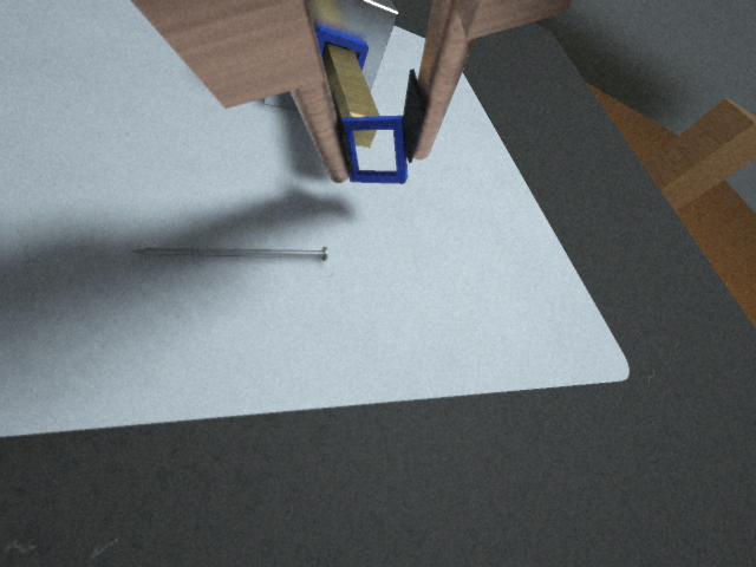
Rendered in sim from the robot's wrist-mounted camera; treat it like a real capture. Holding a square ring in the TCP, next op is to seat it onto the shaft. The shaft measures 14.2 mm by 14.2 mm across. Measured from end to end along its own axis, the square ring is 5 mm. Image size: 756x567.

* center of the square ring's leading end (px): (376, 149)
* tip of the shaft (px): (361, 132)
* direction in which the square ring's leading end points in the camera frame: [0.29, -0.69, 0.66]
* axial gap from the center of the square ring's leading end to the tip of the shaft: 11.7 mm
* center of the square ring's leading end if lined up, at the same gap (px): (367, 150)
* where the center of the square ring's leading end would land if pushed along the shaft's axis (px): (370, 131)
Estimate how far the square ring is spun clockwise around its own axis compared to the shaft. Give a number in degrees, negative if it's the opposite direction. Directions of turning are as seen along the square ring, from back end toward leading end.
-29
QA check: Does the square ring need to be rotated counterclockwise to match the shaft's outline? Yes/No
No
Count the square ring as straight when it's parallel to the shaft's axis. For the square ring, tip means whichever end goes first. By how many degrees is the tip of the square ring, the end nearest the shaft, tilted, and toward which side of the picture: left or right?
25° to the right
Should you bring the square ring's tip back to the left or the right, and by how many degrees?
The left, 25°
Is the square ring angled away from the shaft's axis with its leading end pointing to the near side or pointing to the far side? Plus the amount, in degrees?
far side, 24°
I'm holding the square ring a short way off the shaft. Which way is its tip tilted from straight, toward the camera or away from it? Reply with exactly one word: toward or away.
away
